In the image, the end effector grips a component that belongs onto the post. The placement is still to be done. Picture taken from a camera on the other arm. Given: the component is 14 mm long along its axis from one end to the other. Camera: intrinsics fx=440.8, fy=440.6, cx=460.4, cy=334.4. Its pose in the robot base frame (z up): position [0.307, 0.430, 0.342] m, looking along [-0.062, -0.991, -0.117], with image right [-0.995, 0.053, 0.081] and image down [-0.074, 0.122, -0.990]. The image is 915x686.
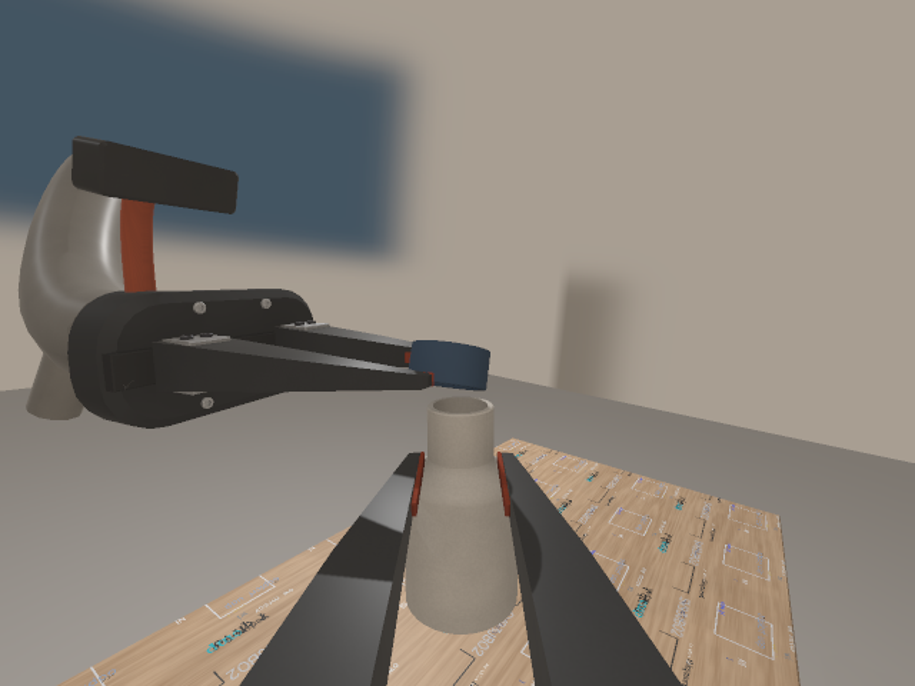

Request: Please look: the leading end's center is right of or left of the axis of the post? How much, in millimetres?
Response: Left, 5 mm

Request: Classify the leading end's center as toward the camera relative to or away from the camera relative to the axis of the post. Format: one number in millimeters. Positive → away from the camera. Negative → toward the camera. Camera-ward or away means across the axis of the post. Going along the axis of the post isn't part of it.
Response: +2

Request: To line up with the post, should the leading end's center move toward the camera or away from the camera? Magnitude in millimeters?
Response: Toward, 2 mm

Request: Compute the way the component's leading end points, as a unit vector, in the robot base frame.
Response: [0.06, 0.28, -0.96]

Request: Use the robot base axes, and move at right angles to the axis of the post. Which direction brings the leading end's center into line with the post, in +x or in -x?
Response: -x

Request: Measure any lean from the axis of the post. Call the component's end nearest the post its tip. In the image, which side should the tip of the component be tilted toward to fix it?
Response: Right

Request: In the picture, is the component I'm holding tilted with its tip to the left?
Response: Yes

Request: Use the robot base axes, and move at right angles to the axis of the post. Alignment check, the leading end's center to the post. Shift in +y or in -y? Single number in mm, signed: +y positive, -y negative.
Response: +3

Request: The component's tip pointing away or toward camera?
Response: toward

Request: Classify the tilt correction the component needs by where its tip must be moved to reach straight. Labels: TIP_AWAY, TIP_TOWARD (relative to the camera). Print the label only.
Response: TIP_AWAY

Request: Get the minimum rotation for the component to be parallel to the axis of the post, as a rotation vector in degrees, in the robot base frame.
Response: [-16, 9, 1]
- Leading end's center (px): (446, 385)
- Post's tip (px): (460, 405)
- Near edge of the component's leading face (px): (447, 383)
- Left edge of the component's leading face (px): (406, 380)
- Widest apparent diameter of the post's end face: 64 px
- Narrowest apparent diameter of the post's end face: 18 px
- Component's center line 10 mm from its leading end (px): (450, 358)
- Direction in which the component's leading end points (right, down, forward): [-0.13, 0.98, -0.17]
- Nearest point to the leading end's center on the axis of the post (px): (460, 387)
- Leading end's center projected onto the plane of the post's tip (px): (446, 403)
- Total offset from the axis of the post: 5 mm
